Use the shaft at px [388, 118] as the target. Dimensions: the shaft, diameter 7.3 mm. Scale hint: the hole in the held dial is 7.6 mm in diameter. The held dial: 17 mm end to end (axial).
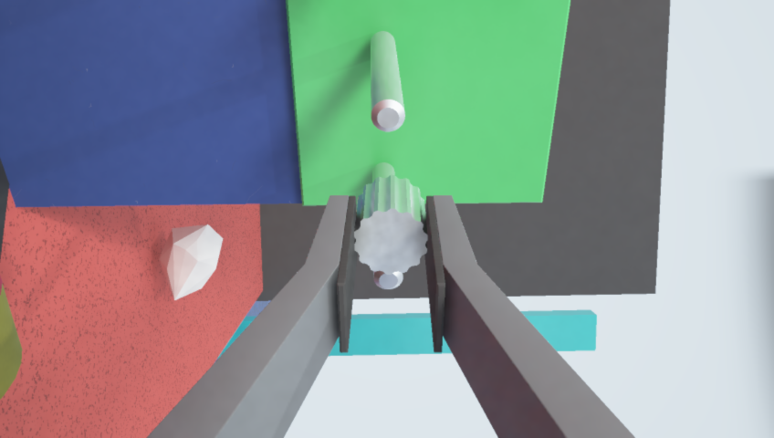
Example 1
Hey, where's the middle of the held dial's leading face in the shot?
(390, 206)
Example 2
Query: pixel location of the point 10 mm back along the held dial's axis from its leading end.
(390, 226)
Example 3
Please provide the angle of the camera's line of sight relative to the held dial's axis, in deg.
26.2°
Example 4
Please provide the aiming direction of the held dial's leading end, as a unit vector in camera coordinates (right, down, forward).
[0.00, -0.45, 0.89]
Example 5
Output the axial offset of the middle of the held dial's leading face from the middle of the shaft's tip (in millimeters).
0.6 mm
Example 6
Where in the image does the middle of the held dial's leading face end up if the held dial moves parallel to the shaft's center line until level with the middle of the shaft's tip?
(390, 204)
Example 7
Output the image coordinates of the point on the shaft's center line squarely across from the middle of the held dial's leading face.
(388, 119)
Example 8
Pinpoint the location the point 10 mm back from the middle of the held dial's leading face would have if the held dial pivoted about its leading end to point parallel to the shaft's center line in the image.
(392, 229)
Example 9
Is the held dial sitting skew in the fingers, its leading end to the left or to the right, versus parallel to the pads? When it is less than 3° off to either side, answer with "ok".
ok
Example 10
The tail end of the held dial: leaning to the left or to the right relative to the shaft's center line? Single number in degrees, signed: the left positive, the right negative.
+1.6
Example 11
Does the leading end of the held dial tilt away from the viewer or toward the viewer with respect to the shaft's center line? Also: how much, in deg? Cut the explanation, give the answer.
Away, 3.2°
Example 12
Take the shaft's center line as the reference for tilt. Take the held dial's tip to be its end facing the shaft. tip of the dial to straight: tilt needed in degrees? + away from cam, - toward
-3.2°
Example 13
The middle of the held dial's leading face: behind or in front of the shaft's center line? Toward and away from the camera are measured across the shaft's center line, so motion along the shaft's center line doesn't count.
Behind
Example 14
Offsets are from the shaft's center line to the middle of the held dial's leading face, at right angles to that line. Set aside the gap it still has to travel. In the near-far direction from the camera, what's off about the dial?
It's too far from the camera.
